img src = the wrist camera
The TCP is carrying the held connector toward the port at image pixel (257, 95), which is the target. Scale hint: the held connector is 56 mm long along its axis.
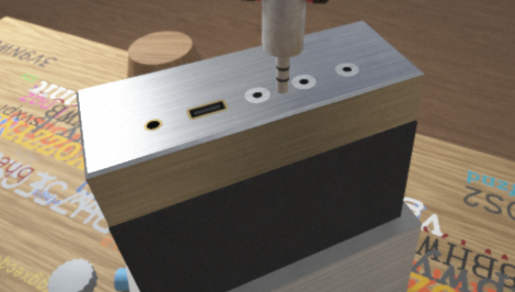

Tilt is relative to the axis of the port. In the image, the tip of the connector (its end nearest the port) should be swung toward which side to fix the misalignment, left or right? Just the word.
right

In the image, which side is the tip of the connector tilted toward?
Left

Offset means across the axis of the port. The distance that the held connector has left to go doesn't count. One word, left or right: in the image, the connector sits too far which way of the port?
right

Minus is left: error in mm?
8.0 mm

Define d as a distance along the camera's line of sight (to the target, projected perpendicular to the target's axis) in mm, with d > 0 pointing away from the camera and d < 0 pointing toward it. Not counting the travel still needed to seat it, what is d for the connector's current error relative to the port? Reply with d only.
-38.1

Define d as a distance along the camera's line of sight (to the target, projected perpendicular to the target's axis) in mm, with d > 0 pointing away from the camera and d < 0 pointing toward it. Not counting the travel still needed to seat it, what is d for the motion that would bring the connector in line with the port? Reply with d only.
38.1
